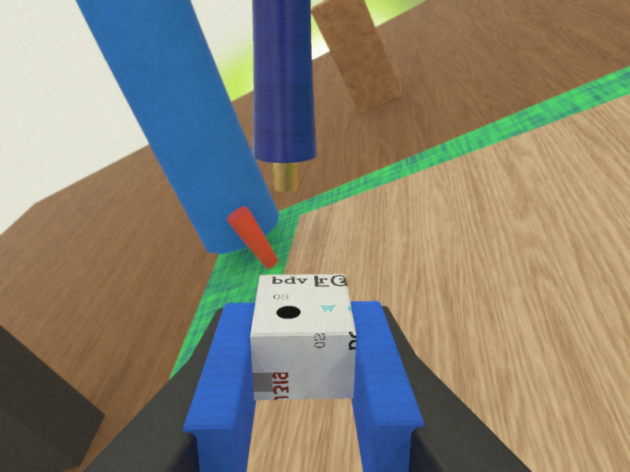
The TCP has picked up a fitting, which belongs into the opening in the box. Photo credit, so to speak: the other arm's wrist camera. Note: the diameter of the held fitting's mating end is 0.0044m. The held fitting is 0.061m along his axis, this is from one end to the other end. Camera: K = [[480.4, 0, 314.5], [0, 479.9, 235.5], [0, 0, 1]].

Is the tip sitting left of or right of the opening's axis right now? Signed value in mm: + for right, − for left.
0.0
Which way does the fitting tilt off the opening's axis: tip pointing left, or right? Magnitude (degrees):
0°
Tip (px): (285, 188)
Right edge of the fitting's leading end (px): (297, 188)
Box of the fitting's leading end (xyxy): [274, 185, 297, 192]
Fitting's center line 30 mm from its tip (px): (281, 12)
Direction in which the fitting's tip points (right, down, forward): [0.00, 0.92, 0.40]
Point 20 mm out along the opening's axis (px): (286, 224)
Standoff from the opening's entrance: 27.3 mm
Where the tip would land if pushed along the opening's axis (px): (288, 312)
